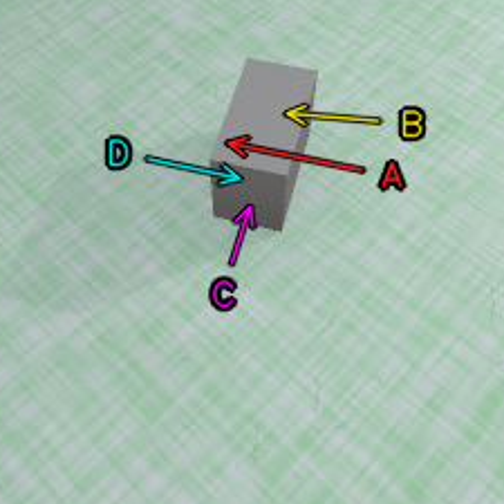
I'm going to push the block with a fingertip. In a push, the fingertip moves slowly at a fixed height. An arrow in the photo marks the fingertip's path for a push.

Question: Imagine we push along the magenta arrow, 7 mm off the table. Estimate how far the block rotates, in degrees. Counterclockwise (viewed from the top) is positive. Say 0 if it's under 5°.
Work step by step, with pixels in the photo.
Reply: The push goes from (231, 263) to (249, 207).
In the photo, it goes mostly up.
The center of mass is at (264, 145). Projected to the push's height, it's at (263, 163).
The push's line passes through the center of mass.
Pushing up, through the center of mass, slides it with almost no turn.
Answer: 0
